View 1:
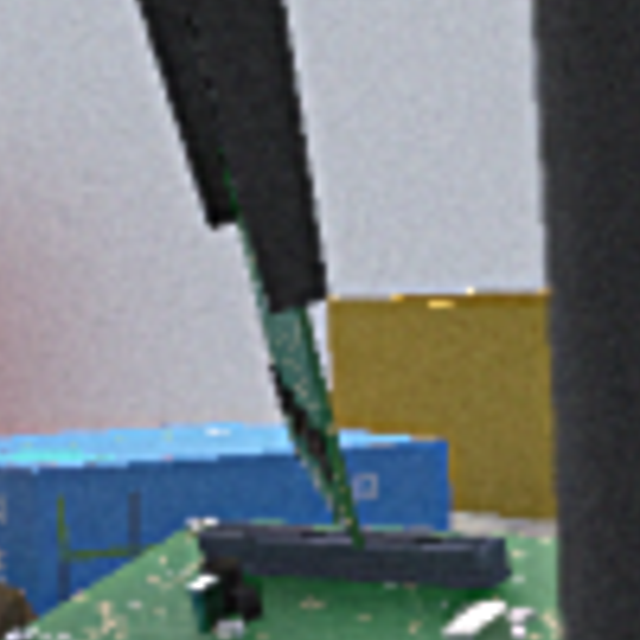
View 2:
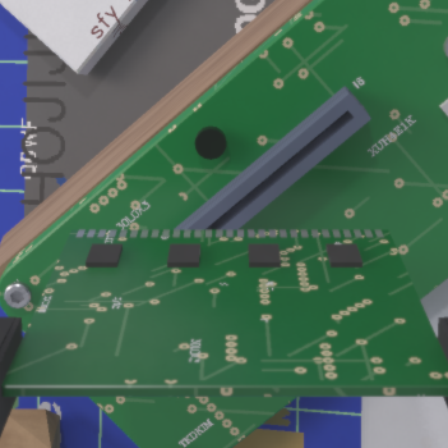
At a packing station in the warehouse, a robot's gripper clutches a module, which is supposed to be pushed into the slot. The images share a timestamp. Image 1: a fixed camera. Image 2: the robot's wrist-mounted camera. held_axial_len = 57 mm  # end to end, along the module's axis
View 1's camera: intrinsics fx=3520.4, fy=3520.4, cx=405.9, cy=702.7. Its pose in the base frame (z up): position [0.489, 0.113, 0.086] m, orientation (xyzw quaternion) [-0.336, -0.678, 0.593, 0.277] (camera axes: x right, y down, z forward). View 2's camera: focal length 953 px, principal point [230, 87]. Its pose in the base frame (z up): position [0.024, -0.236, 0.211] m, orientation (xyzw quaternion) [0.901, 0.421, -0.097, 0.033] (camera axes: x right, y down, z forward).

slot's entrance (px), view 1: [345, 536]
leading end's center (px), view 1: [326, 497]
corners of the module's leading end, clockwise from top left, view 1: [293, 453], [301, 451], [363, 544], [354, 547]
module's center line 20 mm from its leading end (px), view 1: [301, 389]
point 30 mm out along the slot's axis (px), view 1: [307, 375]
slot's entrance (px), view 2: [233, 211]
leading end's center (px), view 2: [230, 233]
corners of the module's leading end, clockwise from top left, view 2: [76, 229], [383, 229], [382, 237], [77, 237]
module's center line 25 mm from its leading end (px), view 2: [230, 288]
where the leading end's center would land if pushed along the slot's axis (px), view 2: [230, 219]
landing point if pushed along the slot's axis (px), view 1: [336, 537]
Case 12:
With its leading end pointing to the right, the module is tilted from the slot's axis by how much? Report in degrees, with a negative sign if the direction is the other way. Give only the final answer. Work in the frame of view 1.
0
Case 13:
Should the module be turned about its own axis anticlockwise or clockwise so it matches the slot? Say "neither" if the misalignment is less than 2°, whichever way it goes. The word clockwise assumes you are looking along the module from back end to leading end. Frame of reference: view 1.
anticlockwise
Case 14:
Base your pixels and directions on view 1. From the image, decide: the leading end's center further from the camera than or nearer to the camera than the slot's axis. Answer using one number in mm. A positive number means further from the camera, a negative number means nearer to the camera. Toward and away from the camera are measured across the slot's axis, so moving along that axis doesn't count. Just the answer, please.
+0.5
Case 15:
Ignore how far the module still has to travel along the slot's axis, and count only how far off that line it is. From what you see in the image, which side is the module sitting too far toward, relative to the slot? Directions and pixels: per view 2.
The left
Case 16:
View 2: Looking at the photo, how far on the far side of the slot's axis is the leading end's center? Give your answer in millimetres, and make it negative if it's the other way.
+1.5
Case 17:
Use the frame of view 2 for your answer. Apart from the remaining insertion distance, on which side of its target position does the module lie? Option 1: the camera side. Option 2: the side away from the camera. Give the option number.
2
